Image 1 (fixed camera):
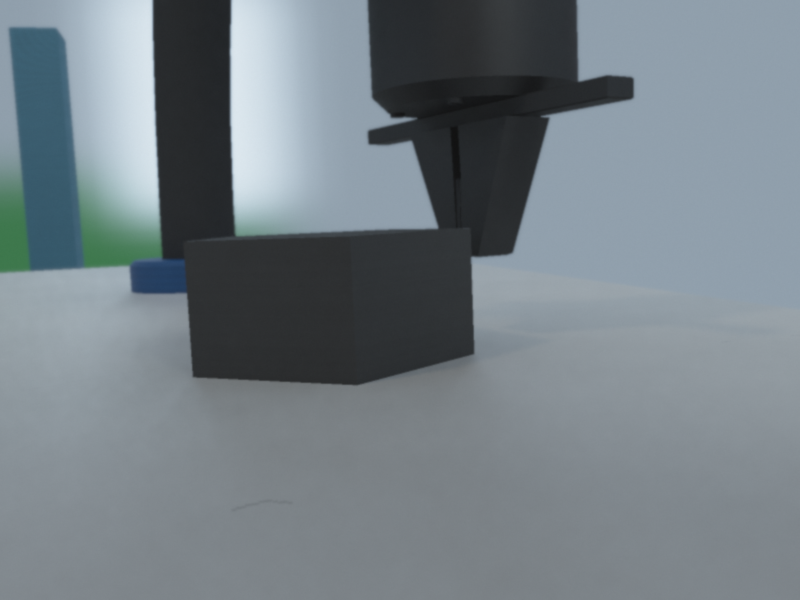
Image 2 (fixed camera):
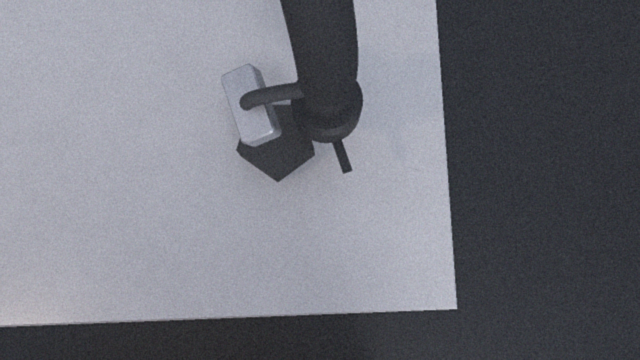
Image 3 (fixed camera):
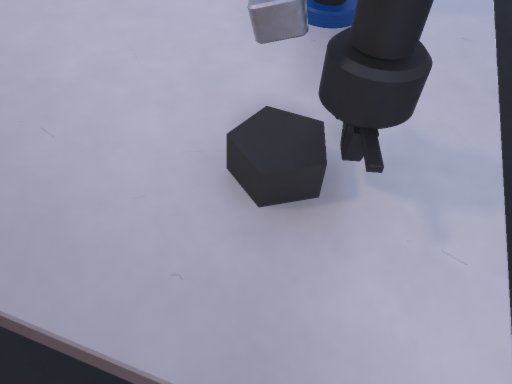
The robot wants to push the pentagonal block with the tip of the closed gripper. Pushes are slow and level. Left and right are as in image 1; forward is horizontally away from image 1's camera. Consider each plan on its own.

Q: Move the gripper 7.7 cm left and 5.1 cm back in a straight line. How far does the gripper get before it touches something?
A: About 1.5 cm

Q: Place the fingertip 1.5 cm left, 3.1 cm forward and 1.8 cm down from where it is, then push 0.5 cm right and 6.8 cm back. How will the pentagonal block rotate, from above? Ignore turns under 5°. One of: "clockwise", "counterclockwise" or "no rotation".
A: clockwise

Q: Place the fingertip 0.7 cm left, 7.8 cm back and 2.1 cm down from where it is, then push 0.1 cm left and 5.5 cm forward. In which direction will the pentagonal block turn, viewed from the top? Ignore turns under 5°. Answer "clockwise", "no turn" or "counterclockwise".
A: counterclockwise

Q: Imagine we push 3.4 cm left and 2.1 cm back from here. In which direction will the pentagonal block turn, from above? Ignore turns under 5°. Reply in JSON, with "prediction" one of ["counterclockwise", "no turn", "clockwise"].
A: {"prediction": "no turn"}

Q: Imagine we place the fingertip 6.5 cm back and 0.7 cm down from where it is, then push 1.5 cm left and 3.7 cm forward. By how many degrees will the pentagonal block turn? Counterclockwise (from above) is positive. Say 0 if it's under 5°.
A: 28

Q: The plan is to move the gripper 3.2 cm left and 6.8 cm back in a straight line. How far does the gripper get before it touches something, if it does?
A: About 1.8 cm

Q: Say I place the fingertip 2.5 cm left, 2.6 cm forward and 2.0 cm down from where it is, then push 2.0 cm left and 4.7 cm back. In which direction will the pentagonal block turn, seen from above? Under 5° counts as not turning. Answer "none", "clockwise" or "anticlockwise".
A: none

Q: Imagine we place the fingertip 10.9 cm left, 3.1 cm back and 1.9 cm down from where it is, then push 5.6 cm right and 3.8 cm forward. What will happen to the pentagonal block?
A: It slides, and turns clockwise by about 30° (seen from above).

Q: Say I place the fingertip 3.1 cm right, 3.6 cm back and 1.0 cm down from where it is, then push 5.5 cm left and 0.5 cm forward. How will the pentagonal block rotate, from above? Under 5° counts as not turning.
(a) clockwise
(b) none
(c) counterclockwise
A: b

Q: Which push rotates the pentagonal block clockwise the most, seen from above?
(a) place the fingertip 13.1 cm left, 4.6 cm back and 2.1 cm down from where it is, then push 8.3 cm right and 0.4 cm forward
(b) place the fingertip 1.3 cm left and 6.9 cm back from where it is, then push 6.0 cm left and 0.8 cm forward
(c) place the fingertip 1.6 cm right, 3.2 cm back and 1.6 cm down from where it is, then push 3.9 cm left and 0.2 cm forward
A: (b)

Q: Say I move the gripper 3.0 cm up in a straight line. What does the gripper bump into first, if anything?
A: Nothing

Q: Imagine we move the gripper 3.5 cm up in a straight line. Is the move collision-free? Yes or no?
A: Yes

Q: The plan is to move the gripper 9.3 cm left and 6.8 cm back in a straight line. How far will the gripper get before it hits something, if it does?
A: About 1.5 cm
